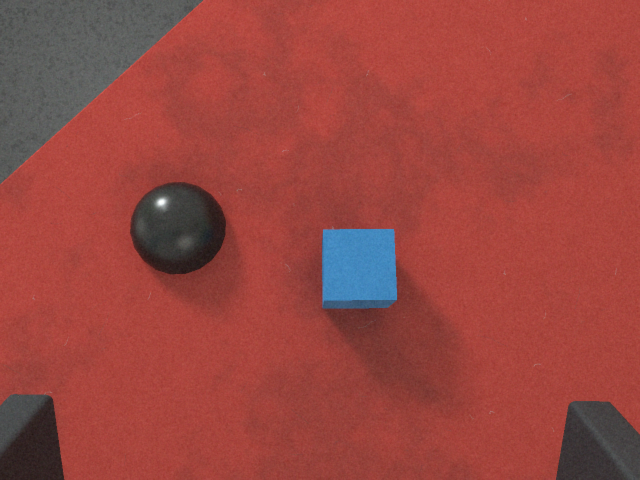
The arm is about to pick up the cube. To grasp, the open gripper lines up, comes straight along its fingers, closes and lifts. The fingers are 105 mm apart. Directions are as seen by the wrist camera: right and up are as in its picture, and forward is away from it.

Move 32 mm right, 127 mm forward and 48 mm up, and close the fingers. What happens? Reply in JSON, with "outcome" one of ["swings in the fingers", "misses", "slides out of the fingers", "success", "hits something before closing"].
{"outcome": "success"}
